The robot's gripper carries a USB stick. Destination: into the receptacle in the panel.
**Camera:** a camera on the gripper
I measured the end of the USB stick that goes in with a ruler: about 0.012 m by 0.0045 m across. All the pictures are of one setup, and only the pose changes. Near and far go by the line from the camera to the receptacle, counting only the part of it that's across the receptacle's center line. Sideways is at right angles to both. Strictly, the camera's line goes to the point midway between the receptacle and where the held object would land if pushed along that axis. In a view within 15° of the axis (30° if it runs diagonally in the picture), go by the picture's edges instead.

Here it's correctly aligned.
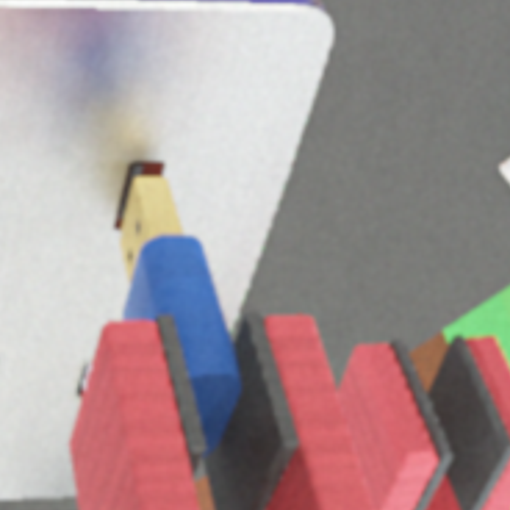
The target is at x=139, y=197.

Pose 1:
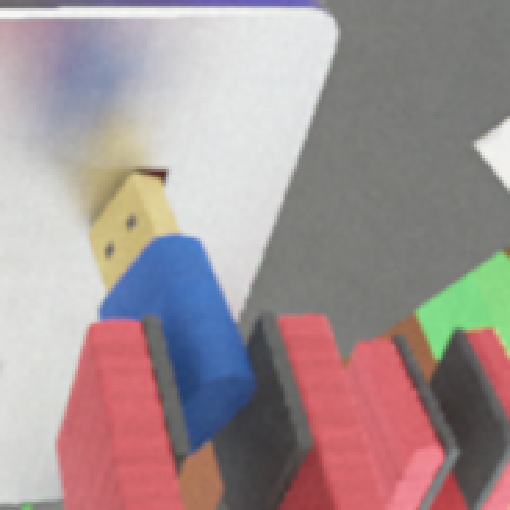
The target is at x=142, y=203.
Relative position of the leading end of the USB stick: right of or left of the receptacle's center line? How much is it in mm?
3 mm left
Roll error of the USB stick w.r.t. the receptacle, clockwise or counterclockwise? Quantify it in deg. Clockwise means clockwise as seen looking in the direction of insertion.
21.6 degrees clockwise
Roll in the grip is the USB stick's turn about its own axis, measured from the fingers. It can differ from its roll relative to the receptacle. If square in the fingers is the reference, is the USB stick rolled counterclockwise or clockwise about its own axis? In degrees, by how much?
21.7 degrees clockwise

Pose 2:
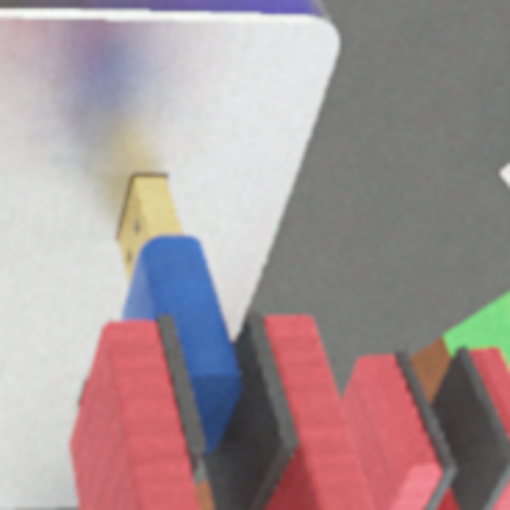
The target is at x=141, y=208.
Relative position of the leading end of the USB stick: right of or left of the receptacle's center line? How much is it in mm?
0 mm
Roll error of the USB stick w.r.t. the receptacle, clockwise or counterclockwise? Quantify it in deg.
0.0 degrees
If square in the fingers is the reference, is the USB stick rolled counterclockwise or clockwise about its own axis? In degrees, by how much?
0.1 degrees clockwise

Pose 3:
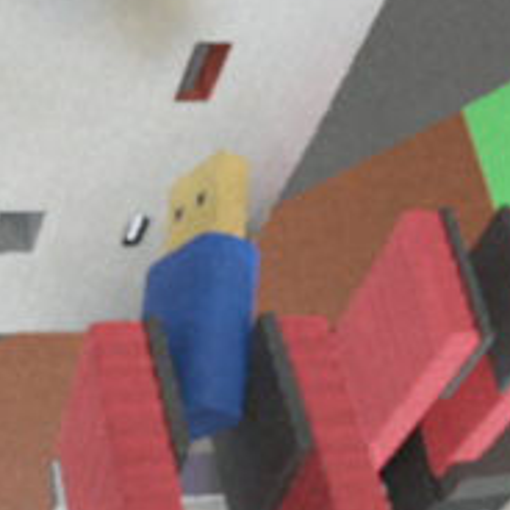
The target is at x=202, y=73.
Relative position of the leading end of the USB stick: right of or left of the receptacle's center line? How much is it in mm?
2 mm left
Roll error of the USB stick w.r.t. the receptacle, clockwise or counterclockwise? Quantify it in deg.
16.7 degrees clockwise
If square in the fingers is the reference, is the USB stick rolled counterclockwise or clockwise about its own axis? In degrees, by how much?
16.0 degrees clockwise

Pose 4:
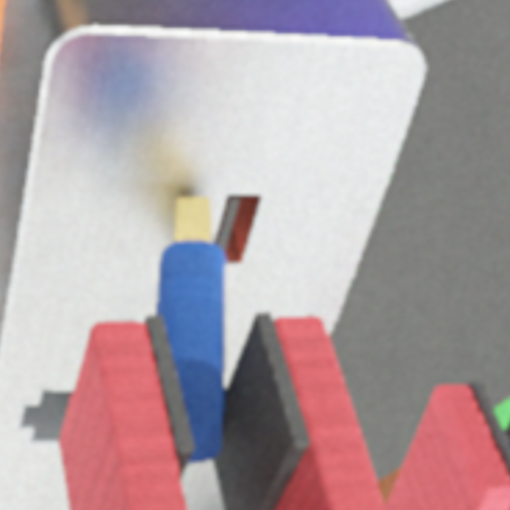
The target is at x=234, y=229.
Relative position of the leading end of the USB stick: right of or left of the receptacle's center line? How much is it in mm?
5 mm left
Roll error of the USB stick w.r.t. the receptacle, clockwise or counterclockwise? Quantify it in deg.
12.7 degrees counterclockwise
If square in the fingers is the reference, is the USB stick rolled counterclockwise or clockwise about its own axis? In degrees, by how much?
12.1 degrees counterclockwise

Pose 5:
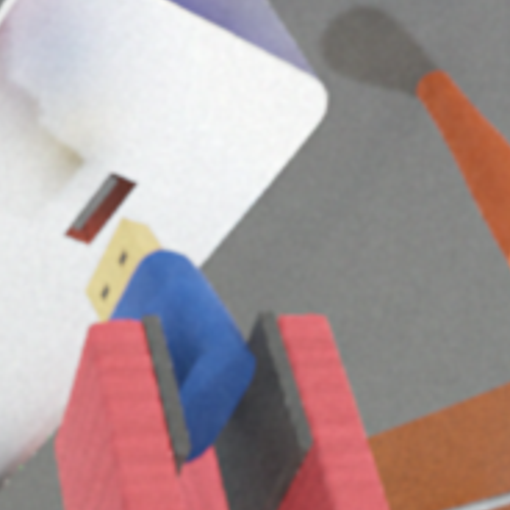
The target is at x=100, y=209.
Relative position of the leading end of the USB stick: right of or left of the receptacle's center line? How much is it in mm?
0 mm
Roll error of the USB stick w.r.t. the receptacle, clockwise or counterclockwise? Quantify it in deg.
6.4 degrees counterclockwise
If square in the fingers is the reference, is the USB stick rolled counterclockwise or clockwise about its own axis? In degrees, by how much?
19.4 degrees clockwise

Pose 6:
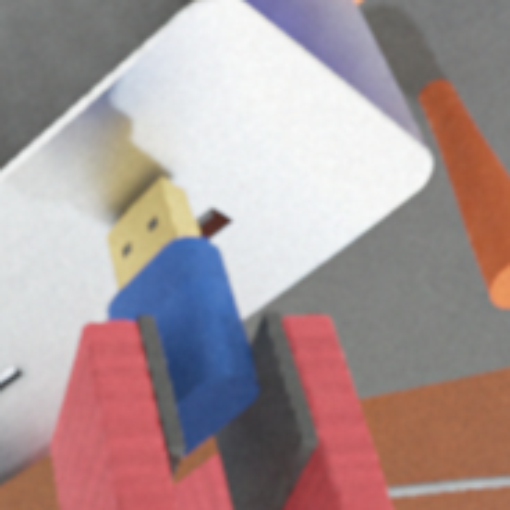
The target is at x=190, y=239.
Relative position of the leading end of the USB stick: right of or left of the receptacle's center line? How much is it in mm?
5 mm left
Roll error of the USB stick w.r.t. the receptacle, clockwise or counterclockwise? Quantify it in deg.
7.1 degrees counterclockwise
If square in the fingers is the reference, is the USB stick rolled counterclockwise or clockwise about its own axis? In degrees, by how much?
28.3 degrees clockwise

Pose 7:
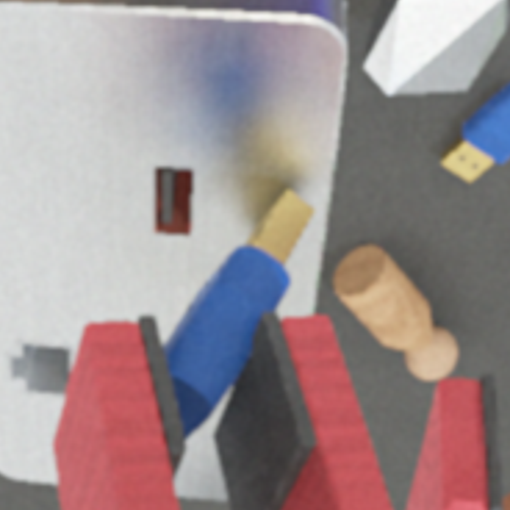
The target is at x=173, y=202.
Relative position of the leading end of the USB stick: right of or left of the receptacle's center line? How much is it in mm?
14 mm right
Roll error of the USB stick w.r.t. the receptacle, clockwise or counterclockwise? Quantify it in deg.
23.4 degrees clockwise
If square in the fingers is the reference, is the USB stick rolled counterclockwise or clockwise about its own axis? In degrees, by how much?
9.0 degrees clockwise
